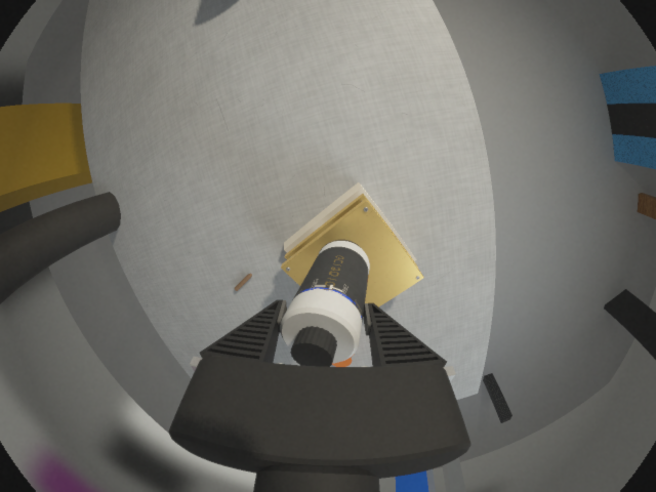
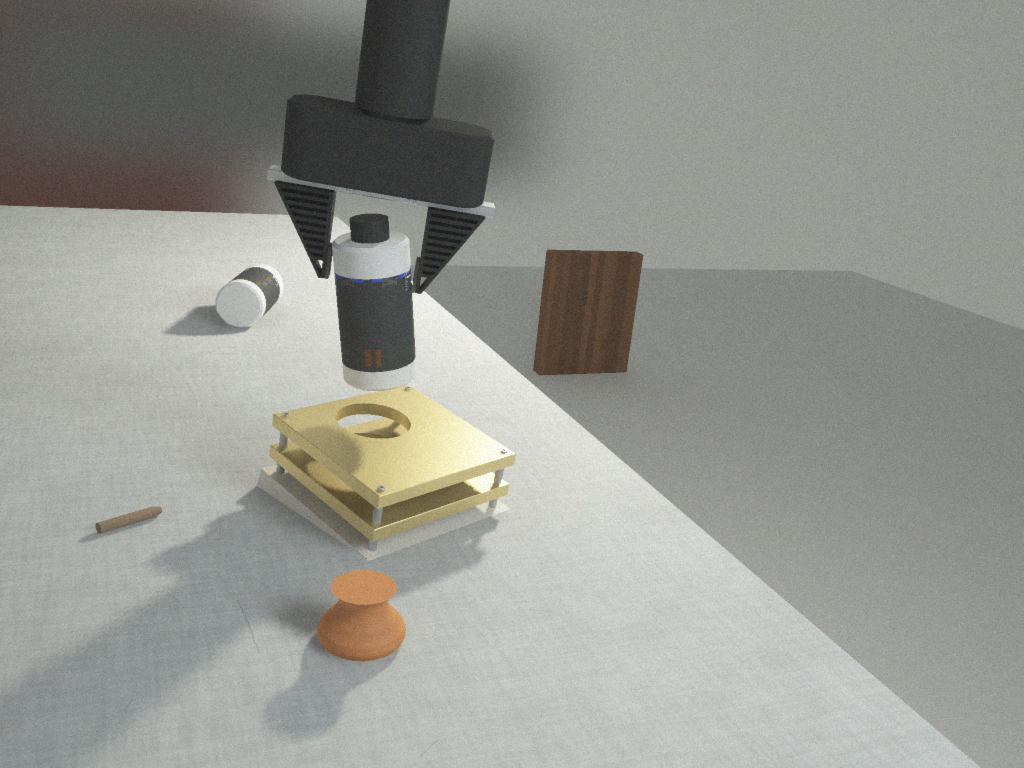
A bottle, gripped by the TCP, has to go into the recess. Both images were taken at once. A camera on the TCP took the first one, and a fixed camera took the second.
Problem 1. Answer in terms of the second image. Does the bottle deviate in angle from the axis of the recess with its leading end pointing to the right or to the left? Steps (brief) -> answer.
Leading end at (380, 377)
50 mm back along its center line: (374, 300)
If it were straight, that would be at (391, 301)
The difference has a component of 16.6 px to the left
At about 1.71 px/mm, that's 16.6 / 1.71 = 9.7 mm
Its rear end leans asin(9.7 / 50) = 11° that way, so its leading end points to the right
Final answer: Right
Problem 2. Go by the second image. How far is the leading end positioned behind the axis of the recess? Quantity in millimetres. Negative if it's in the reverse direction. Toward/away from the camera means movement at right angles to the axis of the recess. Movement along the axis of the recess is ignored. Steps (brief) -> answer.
The second image: leading end at (380, 377), recess at (373, 420)
The first image: leading end at (343, 264), recess at (341, 261)
Let g be the gap along the axis, d the offset away from the second image's camera, and s the offset to the right in the second image
s ≈ 0.4 mm
In the second image it looks 26.4 mm out along the axis: 0.89 g + 0.45 d = 26.4
In the first image it looks 2.4 mm out along the axis: 0.49 g - 0.87 d + 0.08 s = 2.4
Solving: g = 24.2 mm, d = 10.9 mm
Final answer: +10.9
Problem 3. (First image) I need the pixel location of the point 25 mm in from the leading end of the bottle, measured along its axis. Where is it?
(337, 280)
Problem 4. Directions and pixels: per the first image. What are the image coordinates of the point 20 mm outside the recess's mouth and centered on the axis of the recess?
(342, 272)
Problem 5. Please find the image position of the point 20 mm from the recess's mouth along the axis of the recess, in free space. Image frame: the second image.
(377, 391)
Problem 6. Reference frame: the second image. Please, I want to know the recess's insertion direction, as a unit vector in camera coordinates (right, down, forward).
[-0.19, 0.90, 0.40]
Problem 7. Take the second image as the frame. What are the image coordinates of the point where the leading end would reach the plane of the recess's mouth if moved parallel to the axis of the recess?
(375, 412)
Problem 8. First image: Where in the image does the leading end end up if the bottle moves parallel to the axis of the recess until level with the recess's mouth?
(342, 251)
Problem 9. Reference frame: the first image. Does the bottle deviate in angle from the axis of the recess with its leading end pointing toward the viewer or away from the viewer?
Away
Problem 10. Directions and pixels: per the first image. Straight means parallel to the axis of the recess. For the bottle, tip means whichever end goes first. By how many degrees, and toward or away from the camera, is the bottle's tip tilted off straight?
2 degrees, away from the camera.
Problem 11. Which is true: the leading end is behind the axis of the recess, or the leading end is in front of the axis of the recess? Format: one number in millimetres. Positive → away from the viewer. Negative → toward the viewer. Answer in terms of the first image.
-10.9
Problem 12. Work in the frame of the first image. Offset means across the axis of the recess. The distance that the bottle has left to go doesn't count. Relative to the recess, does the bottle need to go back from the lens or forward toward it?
Back from the lens, 10.9 mm.
